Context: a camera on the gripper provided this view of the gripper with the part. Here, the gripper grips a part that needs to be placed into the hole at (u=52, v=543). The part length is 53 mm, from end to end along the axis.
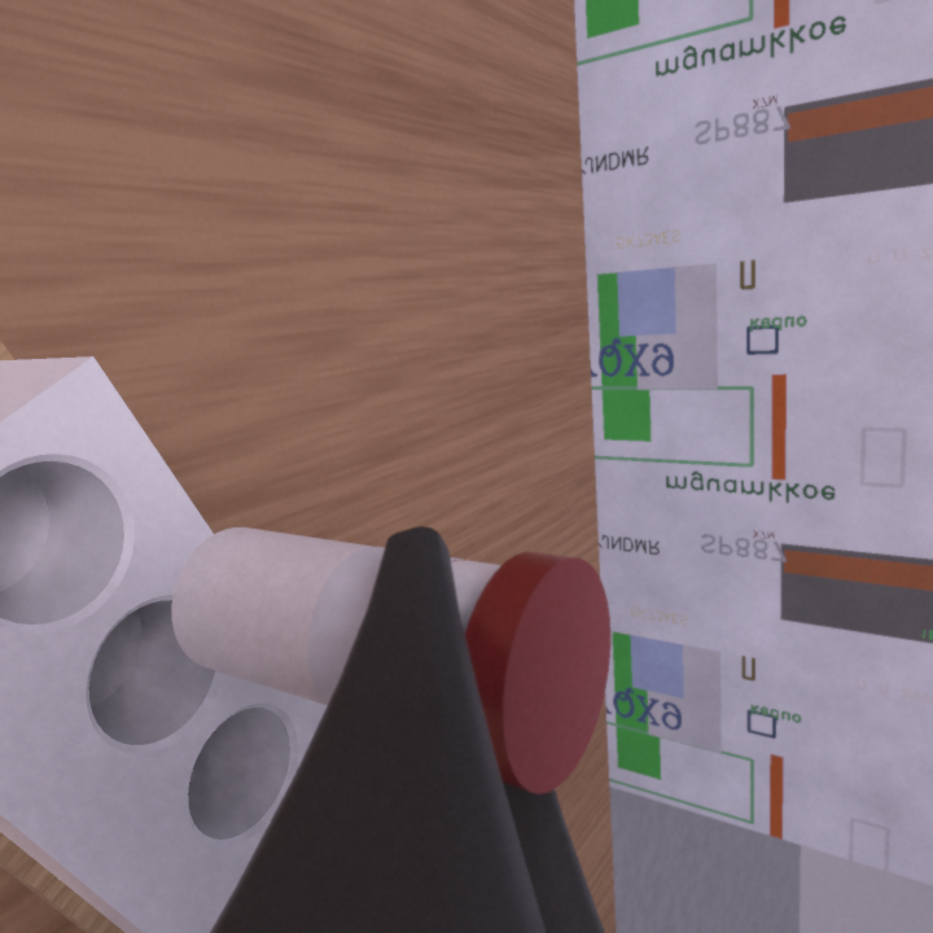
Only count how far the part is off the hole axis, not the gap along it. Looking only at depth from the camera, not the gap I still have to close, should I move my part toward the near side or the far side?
Toward the near side.
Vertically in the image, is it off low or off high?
Low
